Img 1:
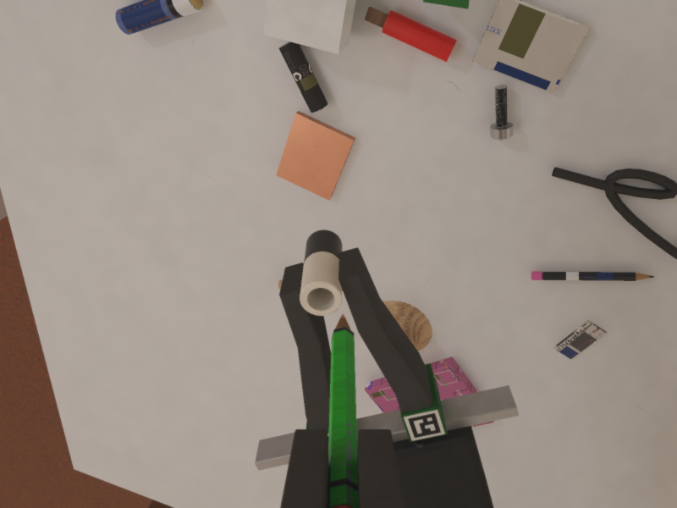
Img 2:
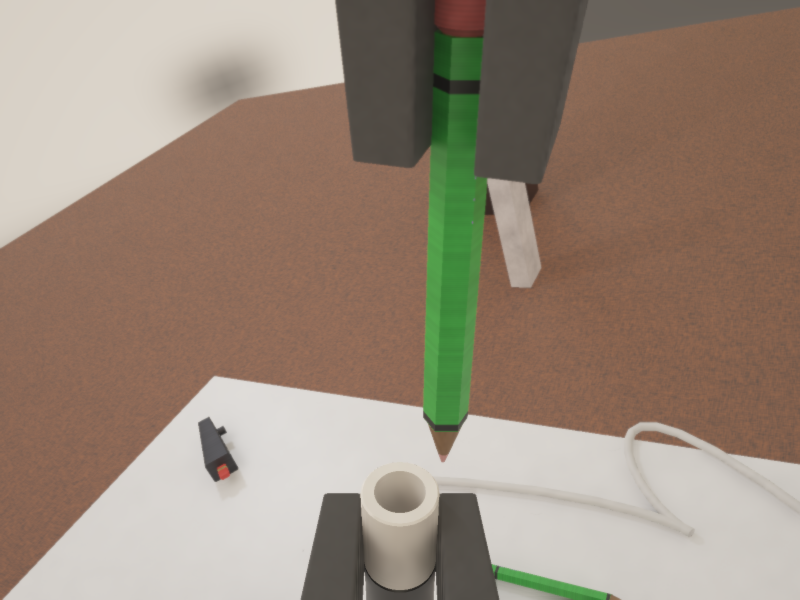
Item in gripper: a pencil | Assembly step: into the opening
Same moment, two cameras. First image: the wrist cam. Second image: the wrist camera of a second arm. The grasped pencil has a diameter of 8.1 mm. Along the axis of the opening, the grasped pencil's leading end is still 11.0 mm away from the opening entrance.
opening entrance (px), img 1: (320, 299)
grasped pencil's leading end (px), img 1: (342, 315)
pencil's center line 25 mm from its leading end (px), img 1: (342, 362)
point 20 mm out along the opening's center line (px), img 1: (318, 332)
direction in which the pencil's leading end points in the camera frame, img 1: [0.01, -0.51, 0.86]
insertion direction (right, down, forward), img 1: [0.01, -0.51, 0.86]
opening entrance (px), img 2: (399, 491)
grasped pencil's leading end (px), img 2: (442, 460)
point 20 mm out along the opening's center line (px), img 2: (399, 421)
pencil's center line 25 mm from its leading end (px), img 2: (448, 360)
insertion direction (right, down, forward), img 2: [0.00, 0.82, 0.57]
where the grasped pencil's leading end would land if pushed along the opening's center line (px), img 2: (440, 498)
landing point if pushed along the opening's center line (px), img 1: (342, 297)

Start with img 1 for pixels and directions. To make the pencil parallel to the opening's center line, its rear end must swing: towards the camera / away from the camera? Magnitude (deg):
0°

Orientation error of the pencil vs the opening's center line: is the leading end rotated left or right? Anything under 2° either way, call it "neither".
neither

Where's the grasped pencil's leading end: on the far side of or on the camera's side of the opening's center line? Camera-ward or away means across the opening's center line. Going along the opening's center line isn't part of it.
camera's side

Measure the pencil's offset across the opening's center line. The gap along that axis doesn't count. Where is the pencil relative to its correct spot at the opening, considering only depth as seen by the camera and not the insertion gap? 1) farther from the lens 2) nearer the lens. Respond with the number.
2

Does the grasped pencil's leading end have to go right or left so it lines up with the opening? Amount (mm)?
8 mm left

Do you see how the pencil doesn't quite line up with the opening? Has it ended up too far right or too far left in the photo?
It's ended up too far right.

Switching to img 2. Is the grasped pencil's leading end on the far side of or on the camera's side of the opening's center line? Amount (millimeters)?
1 mm to the camera's side

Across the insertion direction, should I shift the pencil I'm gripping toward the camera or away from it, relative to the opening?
I should shift it away from the camera.
